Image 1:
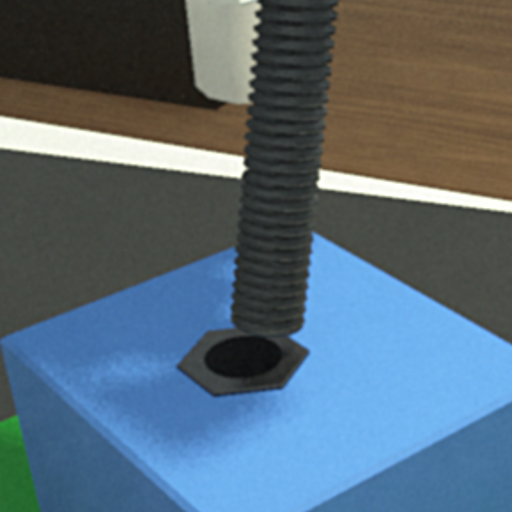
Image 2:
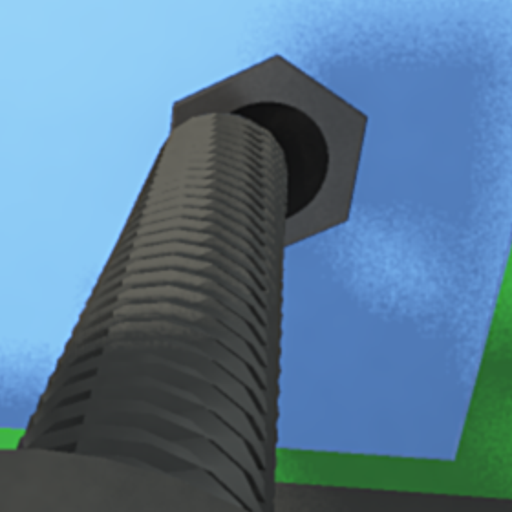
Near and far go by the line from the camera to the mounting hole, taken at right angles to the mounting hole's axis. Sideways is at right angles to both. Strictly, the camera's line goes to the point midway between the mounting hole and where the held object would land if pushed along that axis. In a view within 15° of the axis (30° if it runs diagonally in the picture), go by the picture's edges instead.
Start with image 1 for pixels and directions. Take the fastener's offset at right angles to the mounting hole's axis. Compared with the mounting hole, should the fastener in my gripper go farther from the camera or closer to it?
It should go closer to the camera.

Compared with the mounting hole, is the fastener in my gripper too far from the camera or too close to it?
It's too far from the camera.

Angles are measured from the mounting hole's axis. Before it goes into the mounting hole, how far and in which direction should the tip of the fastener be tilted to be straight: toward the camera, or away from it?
8° away from the camera

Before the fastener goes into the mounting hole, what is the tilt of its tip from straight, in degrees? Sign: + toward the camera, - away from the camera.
+8°

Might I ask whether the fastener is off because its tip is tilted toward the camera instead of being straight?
Yes

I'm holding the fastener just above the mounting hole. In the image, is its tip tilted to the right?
No

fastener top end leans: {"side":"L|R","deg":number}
{"side":"R","deg":10}

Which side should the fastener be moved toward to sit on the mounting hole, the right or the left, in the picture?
left
